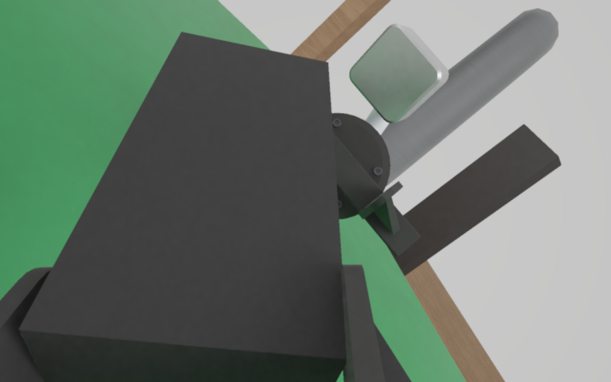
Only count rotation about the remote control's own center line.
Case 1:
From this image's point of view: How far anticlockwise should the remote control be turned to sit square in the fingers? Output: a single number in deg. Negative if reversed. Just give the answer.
+12.2

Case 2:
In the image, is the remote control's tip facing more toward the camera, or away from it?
Away

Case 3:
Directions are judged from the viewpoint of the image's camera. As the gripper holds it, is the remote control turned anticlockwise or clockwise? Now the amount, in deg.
12.2° clockwise

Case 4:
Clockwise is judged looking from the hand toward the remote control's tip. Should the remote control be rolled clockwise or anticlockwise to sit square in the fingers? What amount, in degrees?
12.2° anticlockwise

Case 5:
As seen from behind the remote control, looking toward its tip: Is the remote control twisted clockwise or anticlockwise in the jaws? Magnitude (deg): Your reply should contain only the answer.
12.2° clockwise
